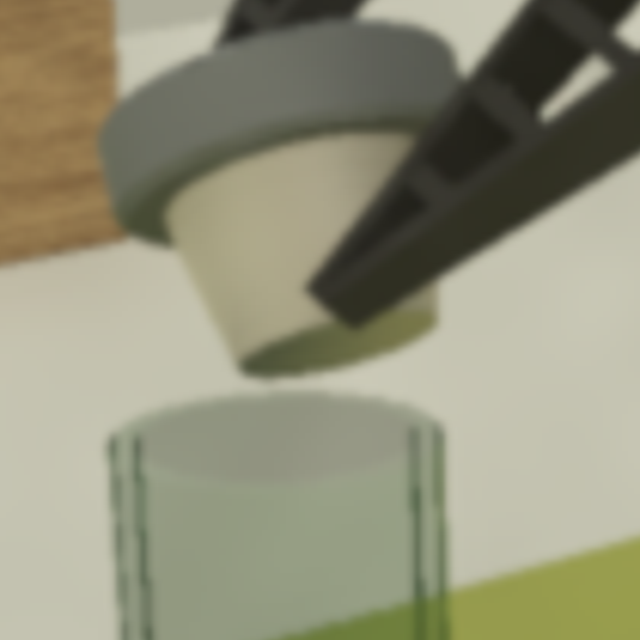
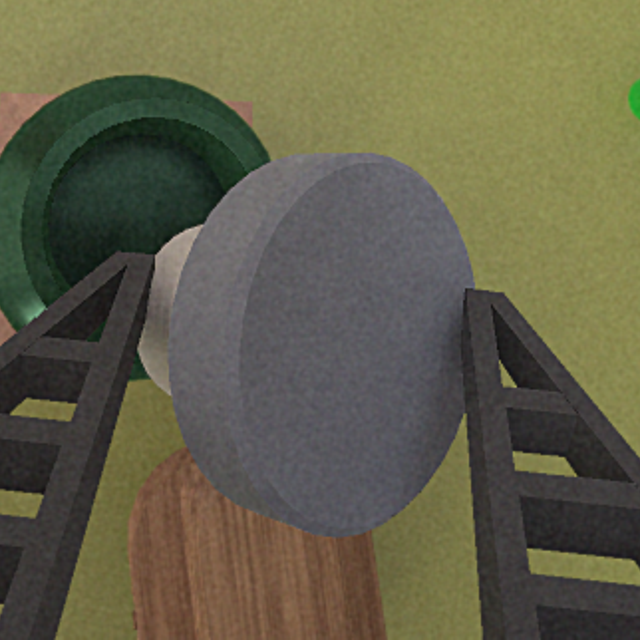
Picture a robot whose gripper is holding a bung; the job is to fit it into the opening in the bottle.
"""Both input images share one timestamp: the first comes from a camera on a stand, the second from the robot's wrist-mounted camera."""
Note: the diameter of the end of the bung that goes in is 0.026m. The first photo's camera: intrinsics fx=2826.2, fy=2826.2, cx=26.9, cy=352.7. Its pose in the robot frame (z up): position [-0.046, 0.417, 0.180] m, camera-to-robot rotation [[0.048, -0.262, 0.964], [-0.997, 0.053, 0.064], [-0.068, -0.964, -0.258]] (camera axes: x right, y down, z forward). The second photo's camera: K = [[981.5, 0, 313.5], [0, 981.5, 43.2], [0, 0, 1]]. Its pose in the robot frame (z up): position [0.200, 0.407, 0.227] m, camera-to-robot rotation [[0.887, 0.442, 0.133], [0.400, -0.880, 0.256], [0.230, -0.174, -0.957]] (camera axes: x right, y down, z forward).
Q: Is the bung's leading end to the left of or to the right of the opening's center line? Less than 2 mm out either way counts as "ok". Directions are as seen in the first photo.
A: right
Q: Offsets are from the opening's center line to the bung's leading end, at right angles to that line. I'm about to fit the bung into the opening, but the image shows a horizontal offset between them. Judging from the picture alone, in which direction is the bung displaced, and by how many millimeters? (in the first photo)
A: Right, 6.4 mm.
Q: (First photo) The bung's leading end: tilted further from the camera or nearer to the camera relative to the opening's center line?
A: nearer
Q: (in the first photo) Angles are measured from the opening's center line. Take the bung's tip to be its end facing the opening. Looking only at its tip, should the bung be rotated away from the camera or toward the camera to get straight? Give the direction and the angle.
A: Away from the camera, 29°
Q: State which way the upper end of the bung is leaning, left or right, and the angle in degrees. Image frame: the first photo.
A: Left, 11 degrees
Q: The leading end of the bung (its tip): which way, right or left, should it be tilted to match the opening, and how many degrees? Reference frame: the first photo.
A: Left, 11°
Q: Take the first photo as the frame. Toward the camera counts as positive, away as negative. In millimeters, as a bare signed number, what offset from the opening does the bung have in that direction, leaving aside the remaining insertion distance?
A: -9.7
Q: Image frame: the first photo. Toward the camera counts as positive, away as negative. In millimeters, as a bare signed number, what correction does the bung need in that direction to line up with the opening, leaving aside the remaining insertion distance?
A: 9.7
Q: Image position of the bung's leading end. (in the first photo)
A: x=337, y=345
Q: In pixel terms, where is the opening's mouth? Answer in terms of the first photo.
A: x=274, y=437
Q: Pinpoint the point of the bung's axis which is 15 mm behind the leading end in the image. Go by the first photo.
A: x=300, y=201
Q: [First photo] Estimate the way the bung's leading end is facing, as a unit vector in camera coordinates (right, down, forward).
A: [0.21, 0.94, -0.26]
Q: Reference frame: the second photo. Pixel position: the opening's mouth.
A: x=153, y=224
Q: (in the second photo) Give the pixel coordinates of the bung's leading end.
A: x=205, y=311
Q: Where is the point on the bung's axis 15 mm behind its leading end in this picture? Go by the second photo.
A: x=293, y=325
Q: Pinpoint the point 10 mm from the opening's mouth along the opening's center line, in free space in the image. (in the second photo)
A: x=159, y=224
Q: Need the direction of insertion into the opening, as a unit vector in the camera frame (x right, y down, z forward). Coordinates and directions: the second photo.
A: [-0.23, 0.17, 0.96]
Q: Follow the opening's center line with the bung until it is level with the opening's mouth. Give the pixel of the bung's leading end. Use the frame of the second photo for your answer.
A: x=199, y=307
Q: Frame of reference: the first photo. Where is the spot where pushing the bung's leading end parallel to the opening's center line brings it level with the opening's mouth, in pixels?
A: x=340, y=405
